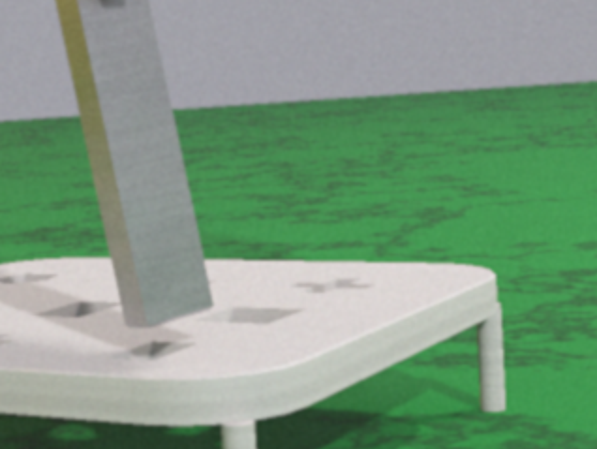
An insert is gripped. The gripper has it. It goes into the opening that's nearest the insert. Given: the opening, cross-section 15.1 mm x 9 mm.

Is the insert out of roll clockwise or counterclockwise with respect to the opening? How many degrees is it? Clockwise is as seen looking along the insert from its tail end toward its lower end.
clockwise, 26 degrees
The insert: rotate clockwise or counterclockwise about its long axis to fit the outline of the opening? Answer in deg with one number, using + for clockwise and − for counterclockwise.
-26
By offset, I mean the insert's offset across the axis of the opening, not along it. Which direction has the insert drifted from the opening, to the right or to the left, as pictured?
It has drifted to the right.
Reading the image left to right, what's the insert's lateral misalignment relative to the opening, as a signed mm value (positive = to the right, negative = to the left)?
+3.3 mm
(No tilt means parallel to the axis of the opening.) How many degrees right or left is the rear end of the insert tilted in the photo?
8° left.
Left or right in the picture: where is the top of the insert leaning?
Left
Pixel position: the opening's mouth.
(152, 350)
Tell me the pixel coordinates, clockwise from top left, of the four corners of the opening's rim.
(105, 358), (153, 341), (198, 343), (152, 360)
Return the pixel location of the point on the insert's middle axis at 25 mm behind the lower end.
(138, 172)
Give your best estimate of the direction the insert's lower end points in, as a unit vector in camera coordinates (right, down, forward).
[0.21, 0.98, 0.06]
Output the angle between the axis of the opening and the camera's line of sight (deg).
79 degrees
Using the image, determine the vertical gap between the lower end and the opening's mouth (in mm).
5.1 mm
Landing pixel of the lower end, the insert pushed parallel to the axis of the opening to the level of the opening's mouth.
(172, 349)
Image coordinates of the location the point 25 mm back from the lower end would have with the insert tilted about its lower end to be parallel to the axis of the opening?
(160, 169)
